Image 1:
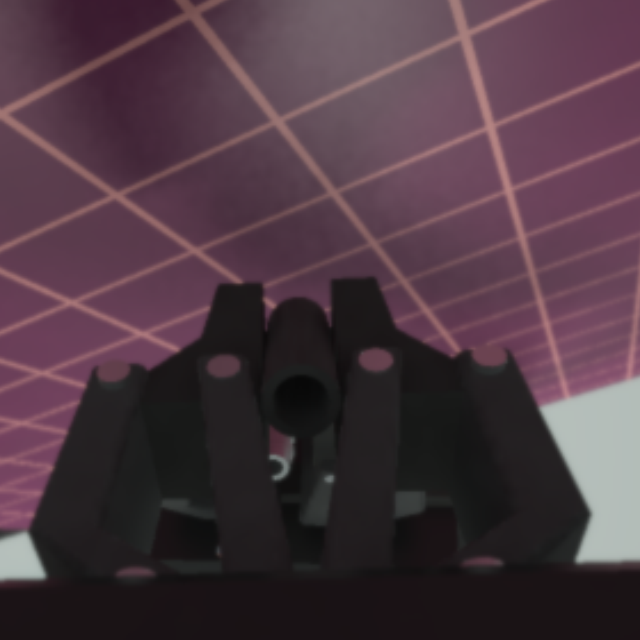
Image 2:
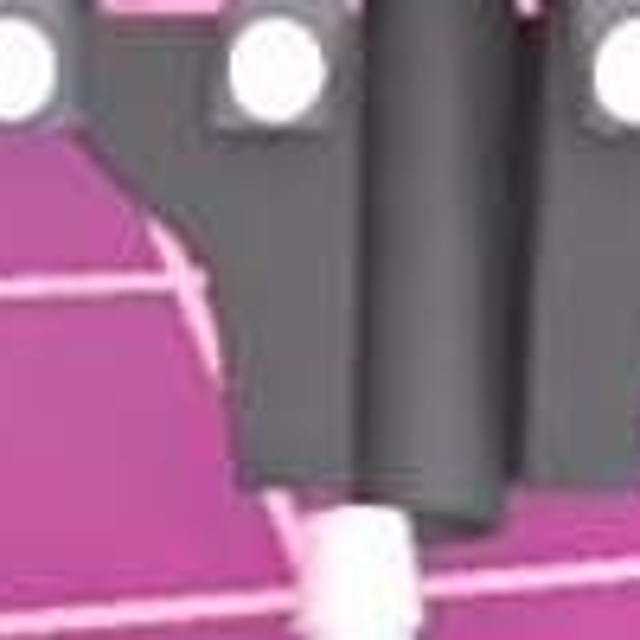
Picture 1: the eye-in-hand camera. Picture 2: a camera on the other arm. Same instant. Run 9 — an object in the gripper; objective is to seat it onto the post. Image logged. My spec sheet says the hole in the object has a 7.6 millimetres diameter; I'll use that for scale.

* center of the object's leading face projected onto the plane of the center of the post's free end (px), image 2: [429, 544]
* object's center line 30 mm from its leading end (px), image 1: [300, 388]
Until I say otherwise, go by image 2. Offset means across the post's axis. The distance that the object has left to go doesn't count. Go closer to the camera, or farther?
Closer.
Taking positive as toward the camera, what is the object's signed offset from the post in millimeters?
-29.5 mm
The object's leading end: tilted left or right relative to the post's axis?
left
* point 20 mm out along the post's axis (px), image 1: [265, 533]
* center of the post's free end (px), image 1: [273, 467]
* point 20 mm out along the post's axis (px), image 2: [339, 113]
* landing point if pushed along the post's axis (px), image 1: [298, 324]
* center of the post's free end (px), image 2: [353, 515]
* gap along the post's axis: 1.0 mm
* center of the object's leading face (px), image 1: [298, 326]
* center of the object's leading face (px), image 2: [429, 529]
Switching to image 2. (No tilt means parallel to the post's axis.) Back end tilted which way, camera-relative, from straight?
Away from the camera.
